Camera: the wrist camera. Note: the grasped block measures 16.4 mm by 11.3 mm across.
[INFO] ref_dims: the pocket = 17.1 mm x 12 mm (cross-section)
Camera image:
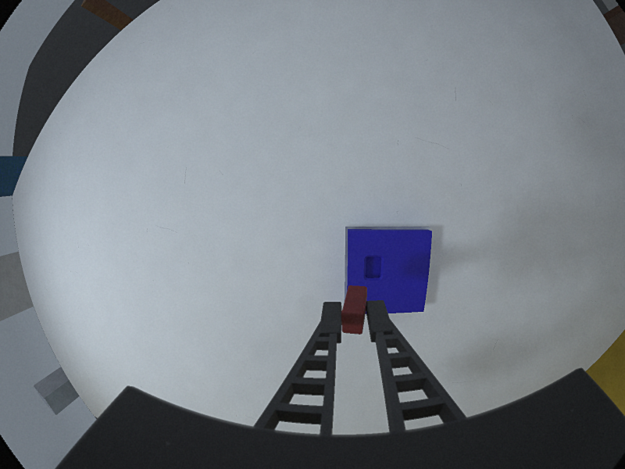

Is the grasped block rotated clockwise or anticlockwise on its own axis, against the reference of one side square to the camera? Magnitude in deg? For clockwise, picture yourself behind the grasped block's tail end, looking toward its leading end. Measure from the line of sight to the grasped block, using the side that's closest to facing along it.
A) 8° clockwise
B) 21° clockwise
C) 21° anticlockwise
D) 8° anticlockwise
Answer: D

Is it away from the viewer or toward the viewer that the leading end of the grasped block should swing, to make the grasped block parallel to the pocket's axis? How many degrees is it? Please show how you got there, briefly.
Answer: Leading end at (357, 296)
20 mm back along its center line: (352, 320)
If it were straight, that would be at (359, 311)
The difference has a component of 7.6 px away from the viewer
At about 1.64 px/mm, that's 7.6 / 1.64 = 4.6 mm
Its tail end leans asin(4.6 / 20) = 13° that way, so its leading end points toward the viewer
Answer: away, 13°

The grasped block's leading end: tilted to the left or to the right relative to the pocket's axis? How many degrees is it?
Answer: right, 15°

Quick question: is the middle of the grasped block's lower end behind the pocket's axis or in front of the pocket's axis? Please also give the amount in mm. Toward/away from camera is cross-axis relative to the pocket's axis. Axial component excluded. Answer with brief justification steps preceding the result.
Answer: Leading end at (357, 296), pocket at (373, 268)
Gap along the axis ≈ 41.4 mm
Pushed straight in, it lands at (354, 274)
Its miss has a component of 0.4 px away from the viewer
Scale that way ≈ 1.23 px/mm
Offset = 0.4 / 1.23 = 0.3 mm
Answer: behind, 0.3 mm

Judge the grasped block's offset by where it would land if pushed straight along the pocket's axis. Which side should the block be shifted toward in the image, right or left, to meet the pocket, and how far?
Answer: Right, 15.8 mm

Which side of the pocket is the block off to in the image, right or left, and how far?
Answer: Left, 15.8 mm
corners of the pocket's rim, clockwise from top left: (366, 257), (381, 257), (380, 278), (365, 278)
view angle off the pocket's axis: 19°
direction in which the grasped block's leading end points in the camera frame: [0.25, -0.43, 0.87]
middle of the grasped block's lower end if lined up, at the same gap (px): (382, 288)
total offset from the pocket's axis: 15.8 mm
